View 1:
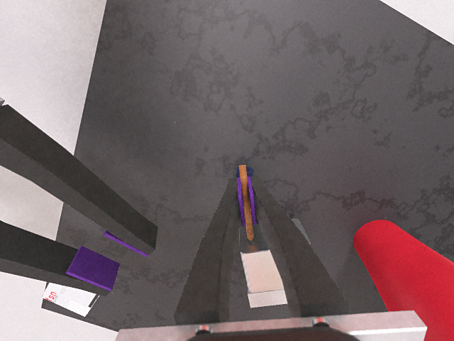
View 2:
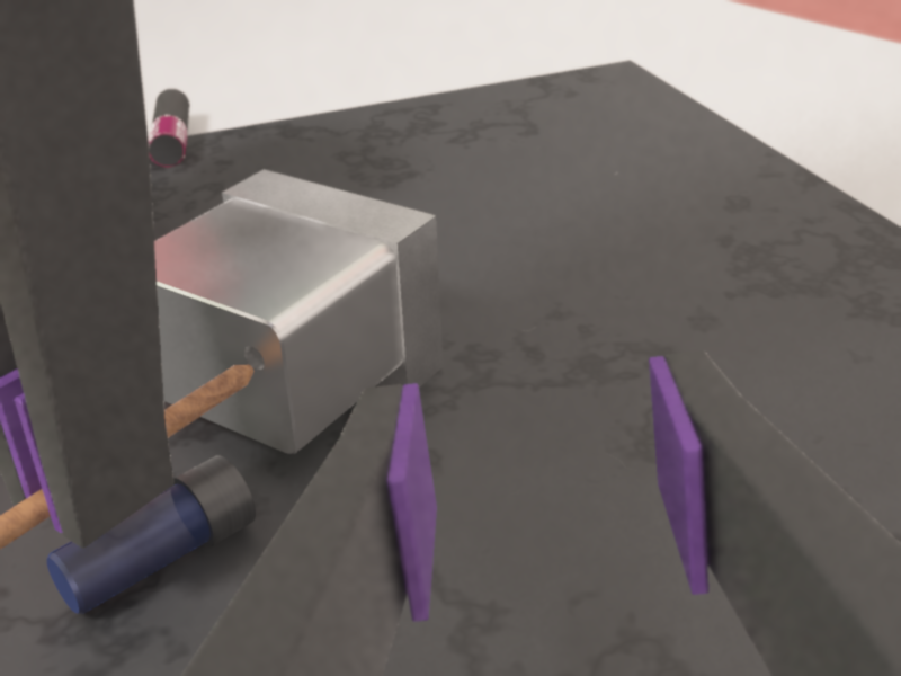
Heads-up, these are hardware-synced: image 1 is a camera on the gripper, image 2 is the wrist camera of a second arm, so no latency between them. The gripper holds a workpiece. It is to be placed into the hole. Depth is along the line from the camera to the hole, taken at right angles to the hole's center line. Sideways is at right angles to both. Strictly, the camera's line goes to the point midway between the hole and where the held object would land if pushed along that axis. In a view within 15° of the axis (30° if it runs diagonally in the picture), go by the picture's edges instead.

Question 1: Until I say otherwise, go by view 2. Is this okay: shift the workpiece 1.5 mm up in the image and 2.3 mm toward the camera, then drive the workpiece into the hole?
No. Tilt the workpiece's tail end 2° down in the image and 3° toward the camera, pivoting on its tip. Then make that move, and slide it straight in.
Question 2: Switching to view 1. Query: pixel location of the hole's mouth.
(250, 243)
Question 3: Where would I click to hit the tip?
(250, 239)
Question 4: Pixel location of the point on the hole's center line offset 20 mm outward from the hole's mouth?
(246, 223)
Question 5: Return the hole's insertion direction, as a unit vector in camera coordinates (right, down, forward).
[0.19, 0.92, 0.35]
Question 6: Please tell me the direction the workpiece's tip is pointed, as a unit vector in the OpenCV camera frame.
[0.13, 0.93, 0.35]
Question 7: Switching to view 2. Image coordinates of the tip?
(250, 369)
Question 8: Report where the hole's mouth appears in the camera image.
(254, 358)
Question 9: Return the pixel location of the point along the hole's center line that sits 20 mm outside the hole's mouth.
(191, 402)
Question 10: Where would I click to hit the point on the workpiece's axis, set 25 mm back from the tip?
(166, 424)
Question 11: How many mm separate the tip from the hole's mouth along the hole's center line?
1.1 mm
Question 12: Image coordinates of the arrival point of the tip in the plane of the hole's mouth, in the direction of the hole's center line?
(253, 366)
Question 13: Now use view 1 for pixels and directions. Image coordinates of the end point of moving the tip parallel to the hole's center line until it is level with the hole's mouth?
(250, 240)
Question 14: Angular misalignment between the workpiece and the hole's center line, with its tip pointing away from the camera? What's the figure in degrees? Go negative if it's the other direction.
0
